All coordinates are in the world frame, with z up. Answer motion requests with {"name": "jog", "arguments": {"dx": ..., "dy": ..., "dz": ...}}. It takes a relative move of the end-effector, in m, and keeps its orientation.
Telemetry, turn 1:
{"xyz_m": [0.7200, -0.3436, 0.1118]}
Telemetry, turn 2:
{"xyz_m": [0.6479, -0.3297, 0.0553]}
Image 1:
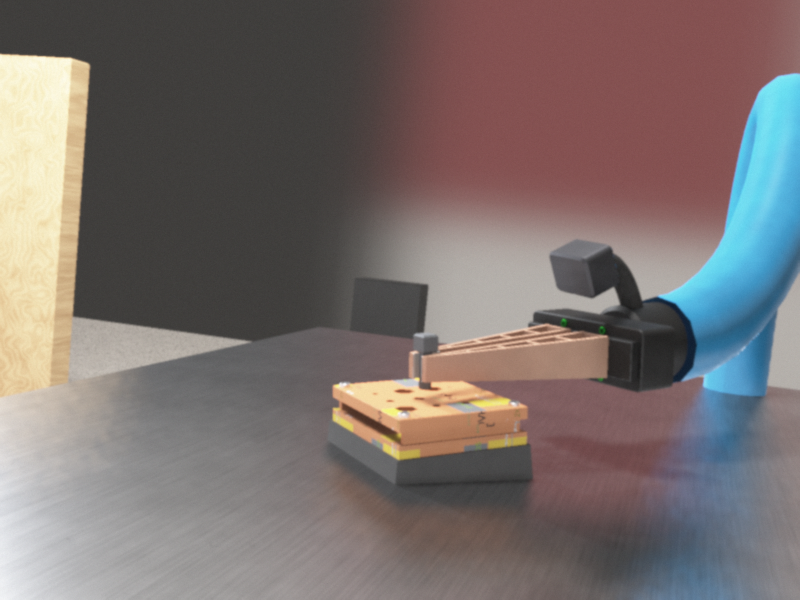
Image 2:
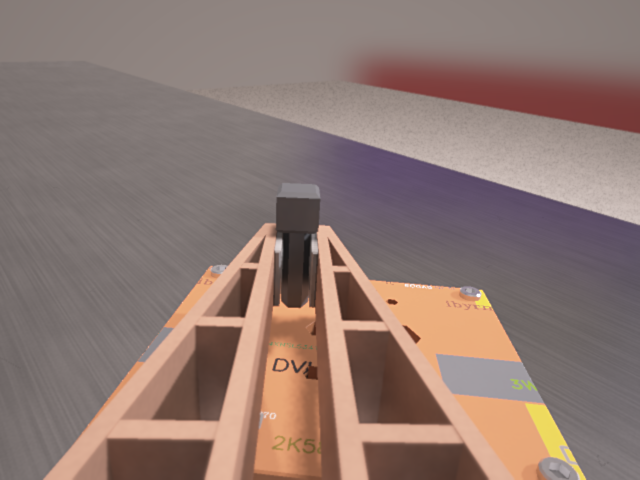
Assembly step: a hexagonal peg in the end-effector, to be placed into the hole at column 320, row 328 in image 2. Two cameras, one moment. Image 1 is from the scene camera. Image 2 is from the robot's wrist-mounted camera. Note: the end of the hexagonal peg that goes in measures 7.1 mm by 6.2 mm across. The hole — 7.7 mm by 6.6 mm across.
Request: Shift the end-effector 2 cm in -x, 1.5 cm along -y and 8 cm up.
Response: {"name": "jog", "arguments": {"dx": -0.0200, "dy": -0.0150, "dz": 0.0800}}
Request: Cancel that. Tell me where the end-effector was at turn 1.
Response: [0.7200, -0.3436, 0.1118]
